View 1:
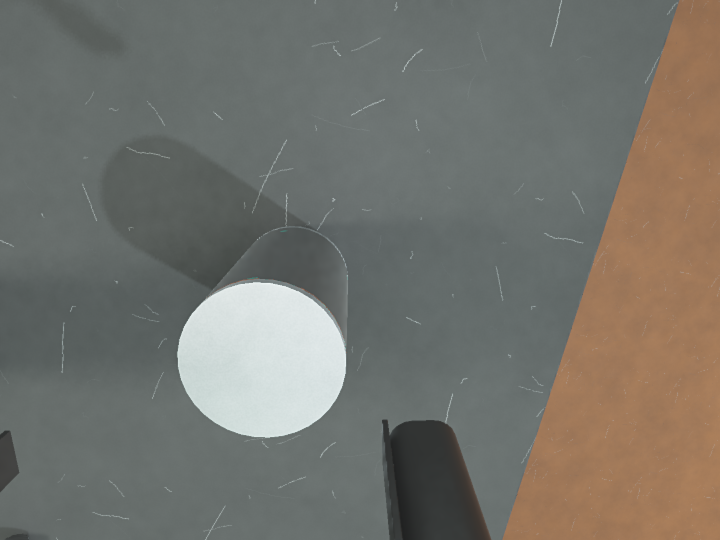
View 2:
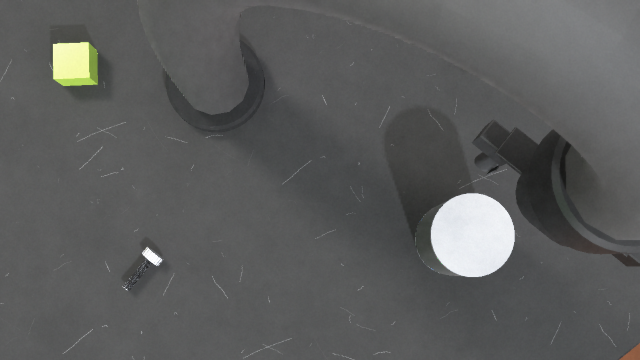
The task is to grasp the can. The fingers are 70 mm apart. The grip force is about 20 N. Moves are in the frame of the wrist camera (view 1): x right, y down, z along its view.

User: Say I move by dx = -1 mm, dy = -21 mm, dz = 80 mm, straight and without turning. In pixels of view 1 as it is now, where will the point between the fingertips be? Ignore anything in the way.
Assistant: [266, 306]

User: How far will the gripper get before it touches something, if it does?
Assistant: All the way

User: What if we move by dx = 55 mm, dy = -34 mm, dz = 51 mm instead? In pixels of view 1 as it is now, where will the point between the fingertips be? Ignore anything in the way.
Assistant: [444, 269]

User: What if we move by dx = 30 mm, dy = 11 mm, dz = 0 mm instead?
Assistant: [353, 502]

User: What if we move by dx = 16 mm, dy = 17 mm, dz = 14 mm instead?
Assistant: [292, 503]

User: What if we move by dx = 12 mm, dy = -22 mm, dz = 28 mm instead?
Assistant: [283, 318]
